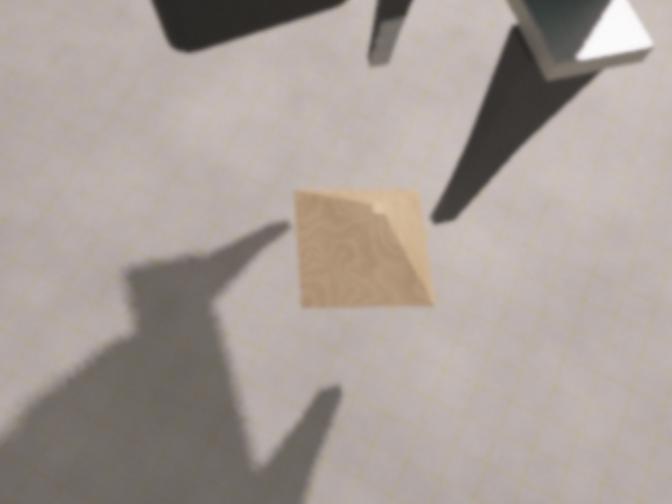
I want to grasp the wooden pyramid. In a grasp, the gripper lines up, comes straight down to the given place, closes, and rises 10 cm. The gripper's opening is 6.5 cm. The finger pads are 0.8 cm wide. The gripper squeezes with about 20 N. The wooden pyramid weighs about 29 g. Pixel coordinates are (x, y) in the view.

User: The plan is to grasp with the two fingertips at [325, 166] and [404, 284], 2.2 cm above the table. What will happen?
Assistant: It slips out of the fingers as they lift.
